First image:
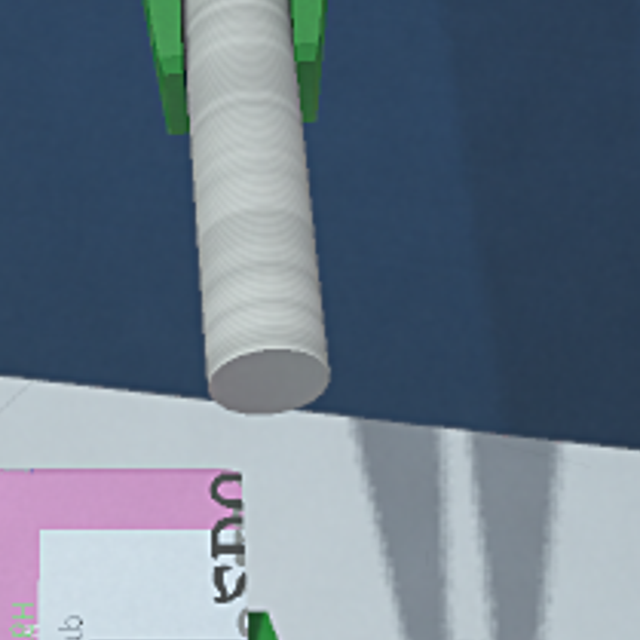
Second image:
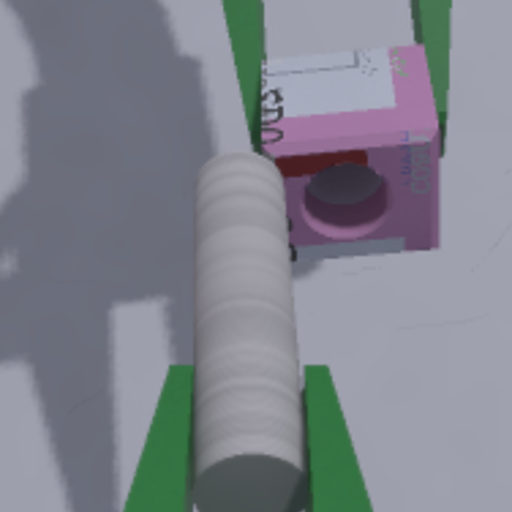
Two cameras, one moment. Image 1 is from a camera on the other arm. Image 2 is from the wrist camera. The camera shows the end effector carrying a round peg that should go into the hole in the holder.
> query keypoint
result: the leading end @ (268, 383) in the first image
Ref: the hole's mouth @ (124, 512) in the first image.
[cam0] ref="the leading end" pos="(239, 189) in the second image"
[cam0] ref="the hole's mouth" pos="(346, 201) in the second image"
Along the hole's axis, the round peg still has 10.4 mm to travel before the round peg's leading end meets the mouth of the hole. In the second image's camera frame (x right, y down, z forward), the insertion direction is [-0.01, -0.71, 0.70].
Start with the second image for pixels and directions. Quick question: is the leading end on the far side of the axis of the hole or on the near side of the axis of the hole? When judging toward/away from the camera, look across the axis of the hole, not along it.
near side
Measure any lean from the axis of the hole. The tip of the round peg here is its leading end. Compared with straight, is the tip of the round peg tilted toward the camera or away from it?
The tip is tilted 1.9° away from the camera.
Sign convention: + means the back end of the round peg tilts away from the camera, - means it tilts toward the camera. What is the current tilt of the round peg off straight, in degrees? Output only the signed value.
-1.9
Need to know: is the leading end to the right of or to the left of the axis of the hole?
left
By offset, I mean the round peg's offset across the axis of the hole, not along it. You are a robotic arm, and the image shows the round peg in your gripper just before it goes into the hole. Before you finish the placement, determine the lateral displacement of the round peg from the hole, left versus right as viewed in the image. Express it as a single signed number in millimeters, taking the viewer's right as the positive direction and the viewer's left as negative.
-17 mm
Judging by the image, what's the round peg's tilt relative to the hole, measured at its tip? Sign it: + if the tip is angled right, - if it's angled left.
-1.9°
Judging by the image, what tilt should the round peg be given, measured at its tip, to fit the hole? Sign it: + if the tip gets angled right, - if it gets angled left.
1.9°
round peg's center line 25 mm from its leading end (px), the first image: (252, 208)
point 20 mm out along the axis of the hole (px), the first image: (124, 374)
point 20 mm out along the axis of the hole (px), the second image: (353, 278)
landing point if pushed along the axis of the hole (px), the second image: (239, 151)
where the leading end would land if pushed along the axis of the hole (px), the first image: (272, 460)
